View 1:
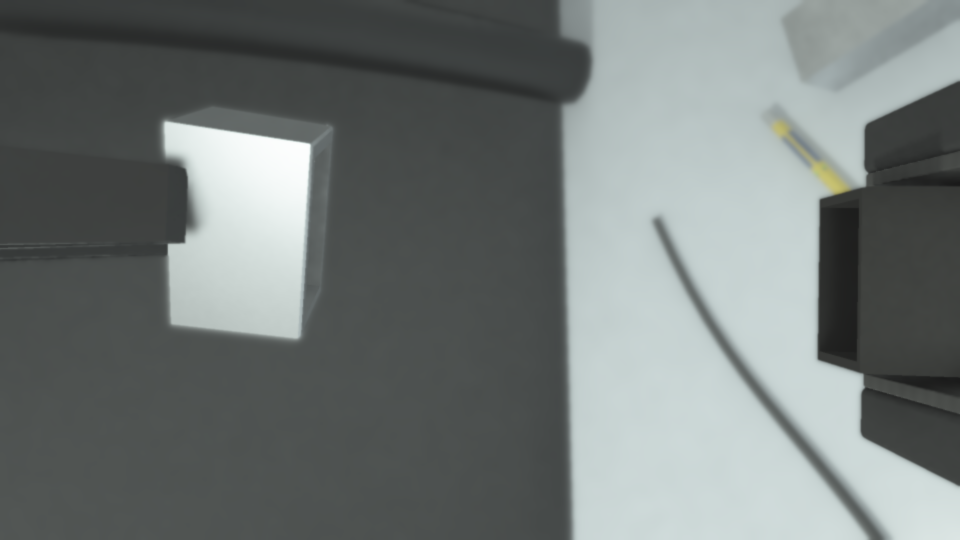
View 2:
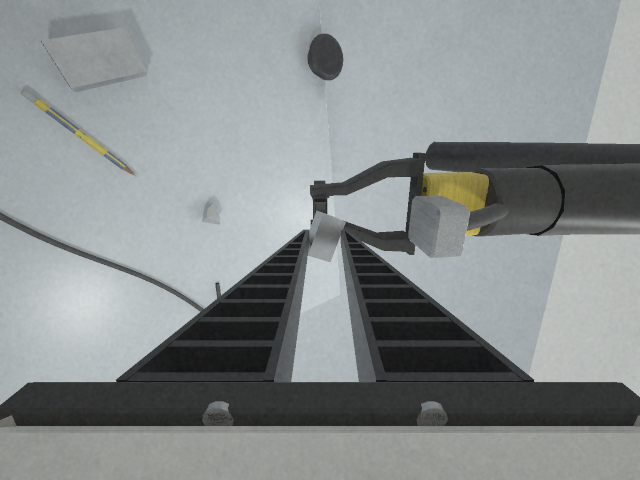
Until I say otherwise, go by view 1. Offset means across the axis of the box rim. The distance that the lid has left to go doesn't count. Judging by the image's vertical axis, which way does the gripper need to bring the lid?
Down
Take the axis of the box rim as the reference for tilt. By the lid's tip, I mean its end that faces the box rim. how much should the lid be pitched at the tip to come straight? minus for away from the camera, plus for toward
+14°
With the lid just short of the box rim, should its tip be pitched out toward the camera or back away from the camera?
Out toward the camera
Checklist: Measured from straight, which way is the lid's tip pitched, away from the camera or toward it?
The tip is pitched 14° away from the camera.
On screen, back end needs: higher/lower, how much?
Lower, 7°
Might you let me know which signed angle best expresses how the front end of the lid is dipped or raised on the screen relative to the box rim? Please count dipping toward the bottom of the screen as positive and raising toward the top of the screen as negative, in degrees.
+7°
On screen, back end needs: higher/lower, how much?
Lower, 7°
